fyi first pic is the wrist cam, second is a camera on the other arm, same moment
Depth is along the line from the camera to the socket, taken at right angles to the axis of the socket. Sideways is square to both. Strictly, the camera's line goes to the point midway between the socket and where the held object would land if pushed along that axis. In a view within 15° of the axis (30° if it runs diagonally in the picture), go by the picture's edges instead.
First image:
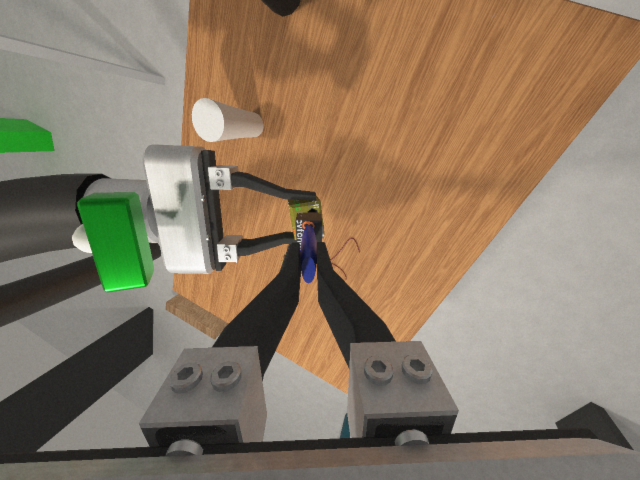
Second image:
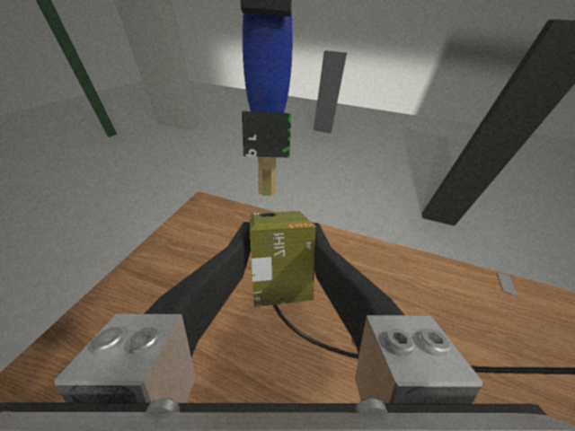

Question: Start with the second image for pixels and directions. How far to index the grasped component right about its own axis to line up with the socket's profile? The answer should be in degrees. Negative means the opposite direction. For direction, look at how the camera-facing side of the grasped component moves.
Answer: 7
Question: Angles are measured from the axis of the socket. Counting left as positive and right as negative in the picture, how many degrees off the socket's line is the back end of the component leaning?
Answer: -2°
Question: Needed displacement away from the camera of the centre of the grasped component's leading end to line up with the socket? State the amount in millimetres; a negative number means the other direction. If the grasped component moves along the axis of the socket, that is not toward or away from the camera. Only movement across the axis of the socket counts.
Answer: 4.4
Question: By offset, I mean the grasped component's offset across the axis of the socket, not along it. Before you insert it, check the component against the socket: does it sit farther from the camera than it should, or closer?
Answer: Closer
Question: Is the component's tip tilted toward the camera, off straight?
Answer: No.
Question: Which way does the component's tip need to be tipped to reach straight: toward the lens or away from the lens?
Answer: Toward the lens, by 8°.
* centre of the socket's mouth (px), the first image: (312, 213)
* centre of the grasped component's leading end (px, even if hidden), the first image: (309, 218)
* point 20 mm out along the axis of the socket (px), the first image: (316, 220)
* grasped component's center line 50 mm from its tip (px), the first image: (308, 243)
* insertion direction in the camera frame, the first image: [-0.17, -0.34, 0.92]
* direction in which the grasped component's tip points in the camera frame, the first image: [-0.03, -0.39, 0.92]
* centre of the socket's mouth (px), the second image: (267, 214)
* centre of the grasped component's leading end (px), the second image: (267, 193)
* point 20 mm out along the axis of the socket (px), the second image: (266, 178)
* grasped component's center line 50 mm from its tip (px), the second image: (267, 80)
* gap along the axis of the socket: 12.4 mm
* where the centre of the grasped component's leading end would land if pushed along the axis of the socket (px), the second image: (267, 216)
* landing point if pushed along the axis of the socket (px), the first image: (307, 214)
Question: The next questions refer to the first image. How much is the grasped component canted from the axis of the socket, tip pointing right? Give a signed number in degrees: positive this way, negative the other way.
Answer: 8
